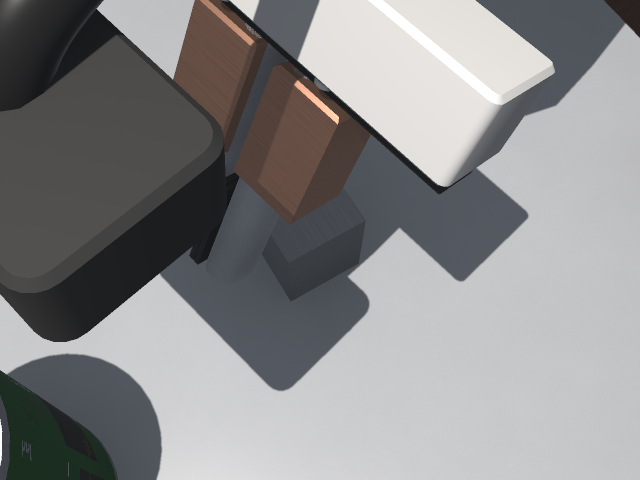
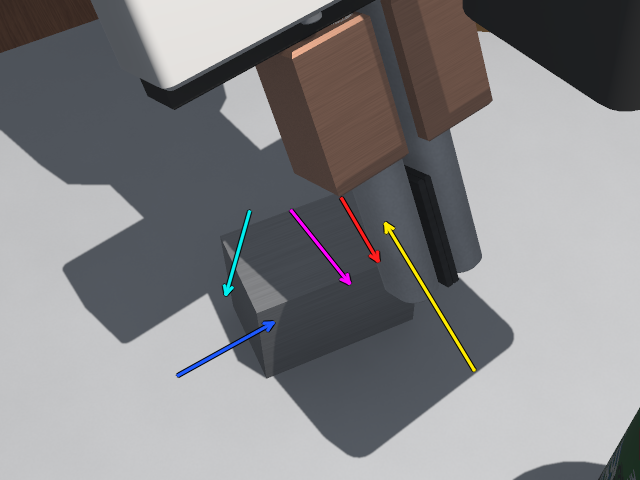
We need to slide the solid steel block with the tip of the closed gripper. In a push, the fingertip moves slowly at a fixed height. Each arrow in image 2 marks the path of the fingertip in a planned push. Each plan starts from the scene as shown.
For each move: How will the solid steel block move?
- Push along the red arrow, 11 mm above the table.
It slides, and turns clockwise by about 30° (seen from above).
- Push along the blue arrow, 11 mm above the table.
It slides along with almost no turn.
